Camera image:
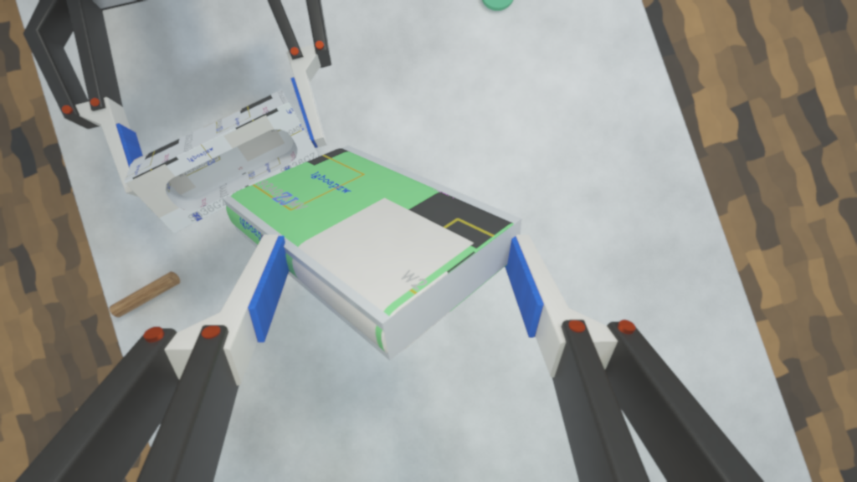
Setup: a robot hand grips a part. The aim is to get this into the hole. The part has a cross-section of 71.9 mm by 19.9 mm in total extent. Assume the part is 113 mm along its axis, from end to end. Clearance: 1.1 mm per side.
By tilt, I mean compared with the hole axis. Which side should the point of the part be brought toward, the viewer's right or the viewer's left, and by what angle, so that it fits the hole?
The viewer's right, 22°
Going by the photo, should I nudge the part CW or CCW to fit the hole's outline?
Nudge it 14° CCW.
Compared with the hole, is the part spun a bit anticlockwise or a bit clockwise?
clockwise
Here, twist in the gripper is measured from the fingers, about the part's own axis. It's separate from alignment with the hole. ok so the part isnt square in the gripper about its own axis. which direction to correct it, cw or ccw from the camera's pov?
cw
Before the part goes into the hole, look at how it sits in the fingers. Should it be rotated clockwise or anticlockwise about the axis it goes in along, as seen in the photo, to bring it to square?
It should be rotated clockwise.
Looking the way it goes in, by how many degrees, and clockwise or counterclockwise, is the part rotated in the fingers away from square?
It's rotated 8° counterclockwise away from square.
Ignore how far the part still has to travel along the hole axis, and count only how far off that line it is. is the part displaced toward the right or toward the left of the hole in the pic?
toward the right
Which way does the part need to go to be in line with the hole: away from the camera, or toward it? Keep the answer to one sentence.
It needs to go away from the camera.
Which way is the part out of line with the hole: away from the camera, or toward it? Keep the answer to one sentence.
It is out of line toward the camera.
